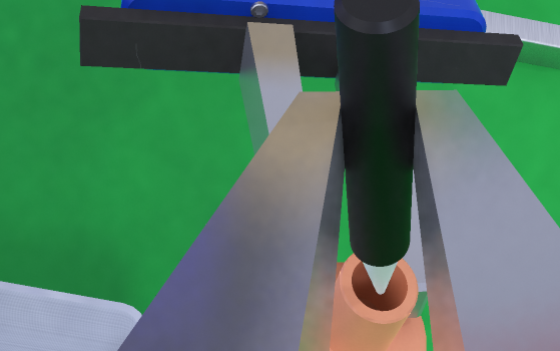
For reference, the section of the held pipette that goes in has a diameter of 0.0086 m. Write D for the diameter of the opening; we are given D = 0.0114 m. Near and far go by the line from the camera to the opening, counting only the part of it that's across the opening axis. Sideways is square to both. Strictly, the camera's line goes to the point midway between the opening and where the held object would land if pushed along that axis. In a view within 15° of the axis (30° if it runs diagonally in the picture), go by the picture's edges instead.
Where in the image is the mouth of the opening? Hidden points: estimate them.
(379, 283)
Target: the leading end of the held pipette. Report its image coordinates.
(380, 290)
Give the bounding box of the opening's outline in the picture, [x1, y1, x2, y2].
[351, 256, 407, 311]
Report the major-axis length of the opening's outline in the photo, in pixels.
59 px
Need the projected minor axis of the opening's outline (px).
51 px
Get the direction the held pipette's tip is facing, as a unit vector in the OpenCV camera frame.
[0.02, 0.70, 0.72]
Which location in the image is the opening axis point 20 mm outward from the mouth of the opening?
(408, 230)
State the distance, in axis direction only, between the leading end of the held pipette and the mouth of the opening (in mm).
1 mm
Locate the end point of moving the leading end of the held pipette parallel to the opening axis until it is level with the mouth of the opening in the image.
(379, 292)
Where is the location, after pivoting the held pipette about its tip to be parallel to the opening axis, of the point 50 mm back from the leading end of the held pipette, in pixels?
(467, 133)
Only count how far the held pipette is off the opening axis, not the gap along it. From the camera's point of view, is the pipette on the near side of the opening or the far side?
The near side.
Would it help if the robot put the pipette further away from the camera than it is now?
Yes
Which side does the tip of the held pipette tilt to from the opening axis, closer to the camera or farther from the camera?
farther
